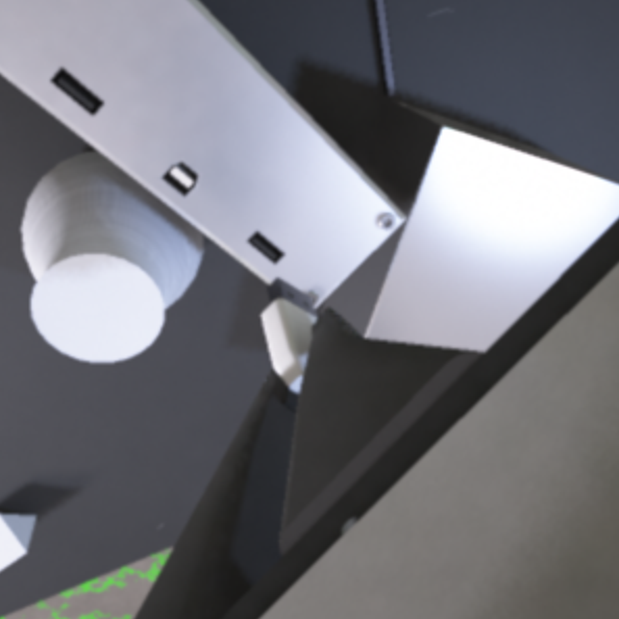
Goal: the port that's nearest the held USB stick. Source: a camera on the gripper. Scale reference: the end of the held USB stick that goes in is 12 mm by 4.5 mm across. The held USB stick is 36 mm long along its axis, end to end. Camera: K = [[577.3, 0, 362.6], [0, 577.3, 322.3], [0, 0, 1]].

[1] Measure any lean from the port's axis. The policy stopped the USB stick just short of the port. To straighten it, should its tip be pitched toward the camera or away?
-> Its tip should be pitched away from the camera.
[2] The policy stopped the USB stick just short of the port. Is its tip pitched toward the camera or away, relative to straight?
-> Its tip is pitched toward the camera.
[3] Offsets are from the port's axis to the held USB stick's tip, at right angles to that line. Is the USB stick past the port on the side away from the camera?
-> No
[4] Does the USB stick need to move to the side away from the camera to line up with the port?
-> Yes
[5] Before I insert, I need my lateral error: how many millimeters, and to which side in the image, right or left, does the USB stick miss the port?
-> 1.8 mm, right
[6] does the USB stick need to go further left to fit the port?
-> yes
